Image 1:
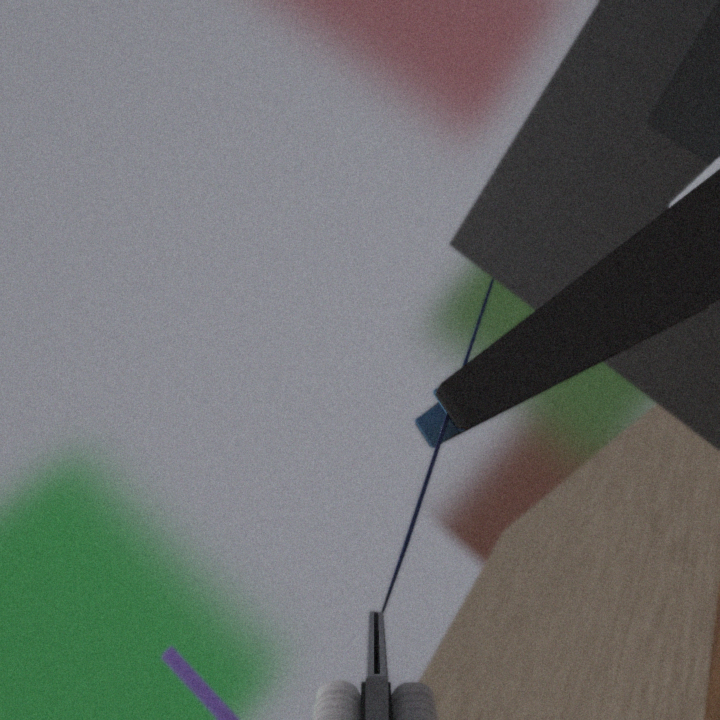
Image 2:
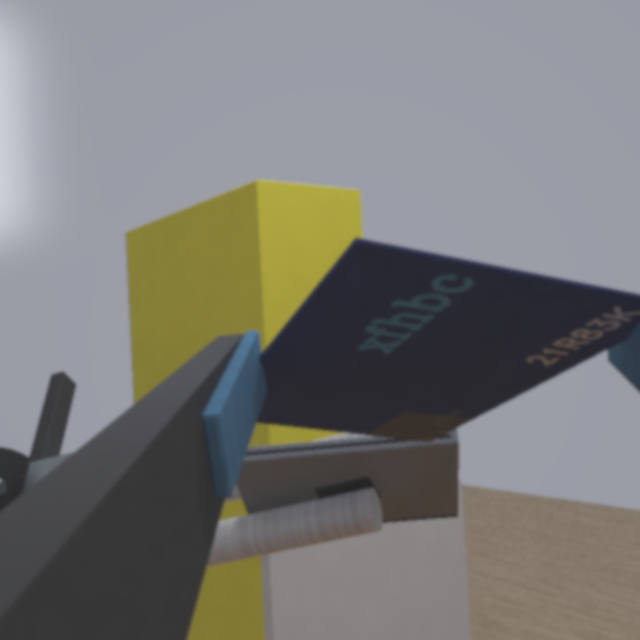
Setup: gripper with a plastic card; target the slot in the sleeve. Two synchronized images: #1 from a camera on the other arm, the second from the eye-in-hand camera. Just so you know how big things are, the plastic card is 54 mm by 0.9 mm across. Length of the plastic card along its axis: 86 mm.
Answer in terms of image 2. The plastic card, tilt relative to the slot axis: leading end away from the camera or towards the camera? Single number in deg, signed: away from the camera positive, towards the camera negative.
24

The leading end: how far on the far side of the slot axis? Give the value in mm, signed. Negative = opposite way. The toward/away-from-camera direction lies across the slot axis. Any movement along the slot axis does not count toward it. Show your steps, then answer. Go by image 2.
Image 2: leading end at (325, 429), slot at (342, 445)
Image 1: leading end at (392, 583), slot at (376, 637)
Let g be the gap along the axis, d the offset away from image 2's camera, and s the offset to the right in image 2
s ≈ -3.3 mm
In image 2 it looks 4.4 mm out along the axis: 0.56 g + 0.83 d + 0.01 s = 4.4
In image 1 it looks 11.9 mm out along the axis: 0.97 g - 0.03 d + 0.24 s = 11.9
Solving: g = 13.0 mm, d = -3.4 mm
=> -3.4

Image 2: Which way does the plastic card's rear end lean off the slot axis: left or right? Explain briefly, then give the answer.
Leading end at (325, 429)
50 mm back along its center line: (420, 359)
If it were straight, that would be at (294, 275)
The difference has a component of 106.2 px right
At about 5.46 px/mm, that's 106.2 / 5.46 = 19.5 mm
Its rear end leans asin(19.5 / 50) = 23° that way, so its leading end points left
=> right

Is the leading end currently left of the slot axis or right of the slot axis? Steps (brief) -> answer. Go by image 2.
Leading end at (325, 429), slot at (342, 445)
Gap along the axis ≈ 13.0 mm
Pushed straight in, it lands at (331, 459)
Its miss has a component of 13.3 px left
Scale that way ≈ 4.04 px/mm
Offset = 13.3 / 4.04 = 3.3 mm
=> left

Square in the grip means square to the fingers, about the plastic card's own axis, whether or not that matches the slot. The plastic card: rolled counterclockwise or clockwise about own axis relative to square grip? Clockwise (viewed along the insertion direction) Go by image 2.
clockwise
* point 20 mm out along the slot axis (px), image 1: (376, 551)
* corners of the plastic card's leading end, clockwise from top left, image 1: (403, 545), (407, 547), (384, 611), (381, 610)
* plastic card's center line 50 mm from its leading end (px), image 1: (445, 421)
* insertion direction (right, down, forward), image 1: [-0.01, 0.98, -0.21]
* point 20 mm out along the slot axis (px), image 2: (333, 396)
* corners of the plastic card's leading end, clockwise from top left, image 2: (217, 415), (423, 438), (423, 442), (217, 419)
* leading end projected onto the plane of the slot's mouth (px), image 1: (392, 640)
